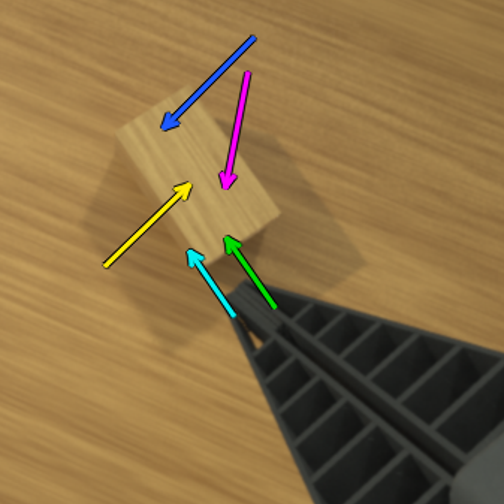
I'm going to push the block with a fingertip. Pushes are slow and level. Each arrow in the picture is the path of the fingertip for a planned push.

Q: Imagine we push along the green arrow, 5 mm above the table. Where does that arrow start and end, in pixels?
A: From (274, 306) to (227, 238)

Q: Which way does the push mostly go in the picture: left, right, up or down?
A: up

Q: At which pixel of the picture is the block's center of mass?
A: (193, 181)

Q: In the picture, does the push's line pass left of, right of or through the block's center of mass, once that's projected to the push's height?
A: Through it

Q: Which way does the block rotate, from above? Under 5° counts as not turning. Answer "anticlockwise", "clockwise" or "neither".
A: neither
